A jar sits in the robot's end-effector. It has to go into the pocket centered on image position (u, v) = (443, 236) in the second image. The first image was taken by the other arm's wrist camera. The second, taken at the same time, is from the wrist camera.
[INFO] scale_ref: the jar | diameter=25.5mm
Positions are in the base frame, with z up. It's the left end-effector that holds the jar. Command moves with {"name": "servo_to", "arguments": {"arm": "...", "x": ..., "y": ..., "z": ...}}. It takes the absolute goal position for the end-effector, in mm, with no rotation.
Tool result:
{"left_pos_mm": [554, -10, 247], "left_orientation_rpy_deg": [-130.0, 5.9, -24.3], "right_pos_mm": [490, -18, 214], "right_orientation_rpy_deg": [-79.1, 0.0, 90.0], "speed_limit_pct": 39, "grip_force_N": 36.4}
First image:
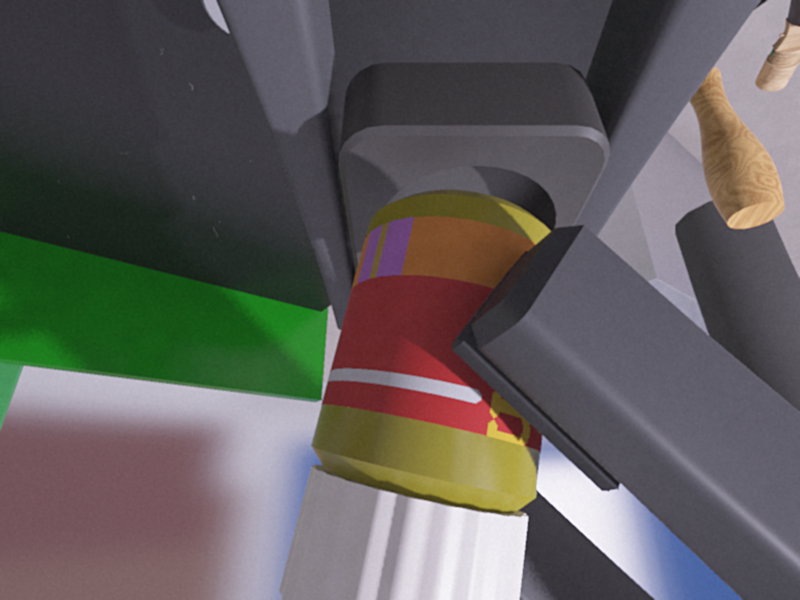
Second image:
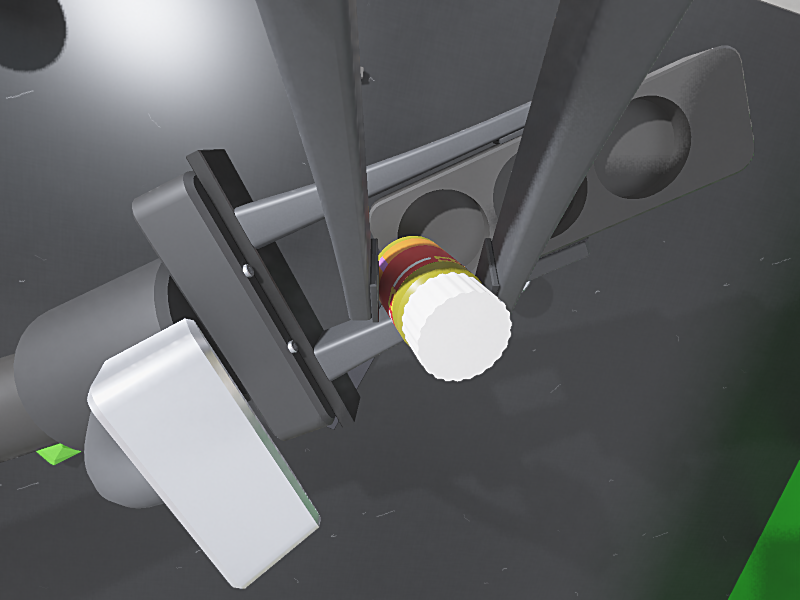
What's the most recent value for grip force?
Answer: 36.4 N
